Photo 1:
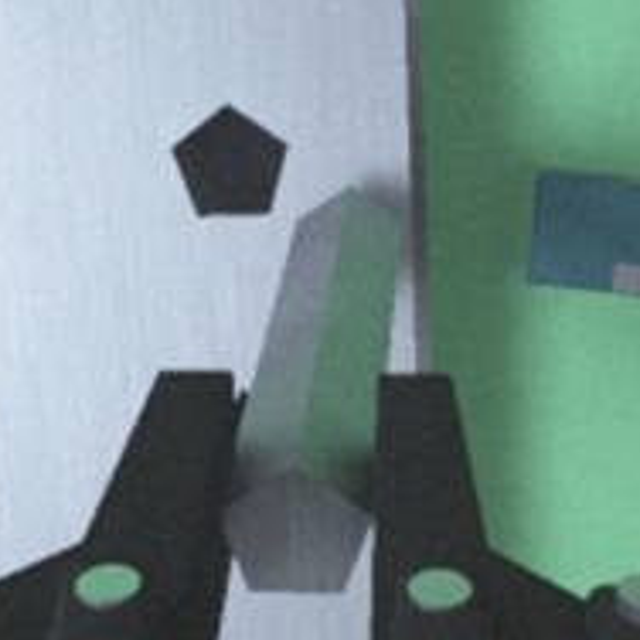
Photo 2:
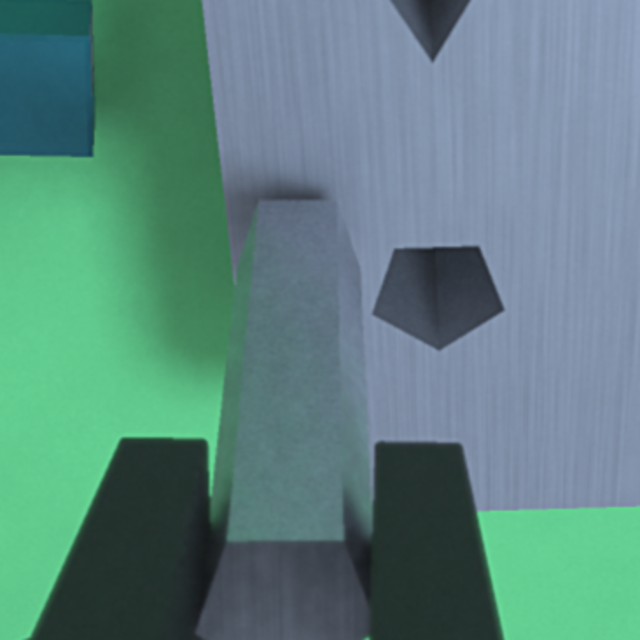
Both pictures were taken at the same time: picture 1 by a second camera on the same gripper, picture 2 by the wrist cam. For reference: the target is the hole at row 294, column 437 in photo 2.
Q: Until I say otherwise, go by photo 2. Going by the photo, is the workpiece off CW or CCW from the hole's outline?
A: It's off 3.0° CW.

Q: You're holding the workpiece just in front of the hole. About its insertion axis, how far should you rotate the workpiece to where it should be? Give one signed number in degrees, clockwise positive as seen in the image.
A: -3.0°

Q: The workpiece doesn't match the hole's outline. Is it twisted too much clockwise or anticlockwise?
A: clockwise

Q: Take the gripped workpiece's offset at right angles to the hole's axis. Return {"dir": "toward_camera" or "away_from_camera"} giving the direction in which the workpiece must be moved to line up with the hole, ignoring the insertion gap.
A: {"dir": "away_from_camera"}

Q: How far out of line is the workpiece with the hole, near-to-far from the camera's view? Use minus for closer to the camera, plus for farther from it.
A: -9 mm

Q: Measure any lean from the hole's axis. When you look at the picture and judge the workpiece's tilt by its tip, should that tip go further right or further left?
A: The tip should go further right.

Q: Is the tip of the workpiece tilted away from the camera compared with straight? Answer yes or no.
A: yes

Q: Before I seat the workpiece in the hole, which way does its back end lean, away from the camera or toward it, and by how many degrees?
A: Toward the camera, by 12.6 degrees.

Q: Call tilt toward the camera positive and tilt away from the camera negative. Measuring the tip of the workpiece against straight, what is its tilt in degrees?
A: -12.6°

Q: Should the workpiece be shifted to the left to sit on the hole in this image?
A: No

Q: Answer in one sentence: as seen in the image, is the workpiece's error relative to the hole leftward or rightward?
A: Its error is leftward.

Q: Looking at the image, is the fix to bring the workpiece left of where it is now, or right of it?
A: The fix is to bring it right.
